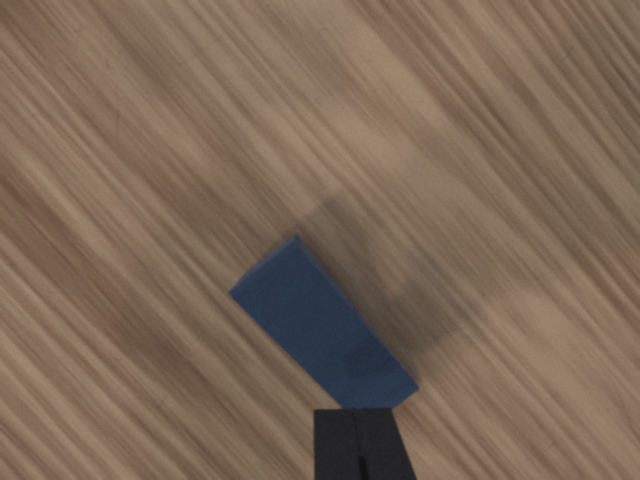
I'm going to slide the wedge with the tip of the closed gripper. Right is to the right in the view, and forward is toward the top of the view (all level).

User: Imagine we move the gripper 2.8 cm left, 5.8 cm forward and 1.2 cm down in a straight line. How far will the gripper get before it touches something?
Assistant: About 3.3 cm
